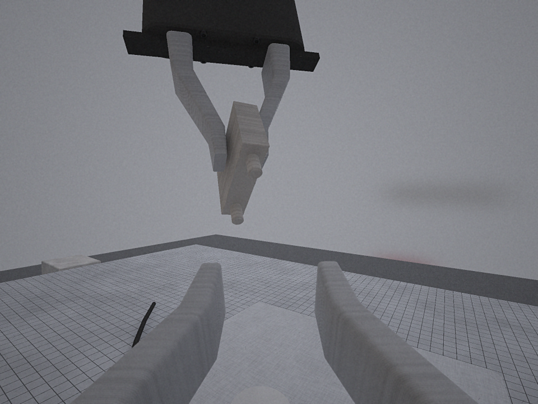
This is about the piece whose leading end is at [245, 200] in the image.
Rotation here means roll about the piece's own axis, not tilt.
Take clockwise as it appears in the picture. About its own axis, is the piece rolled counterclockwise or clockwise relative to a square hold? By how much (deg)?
8 degrees clockwise
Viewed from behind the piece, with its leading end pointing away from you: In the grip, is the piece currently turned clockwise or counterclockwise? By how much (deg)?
8 degrees counterclockwise
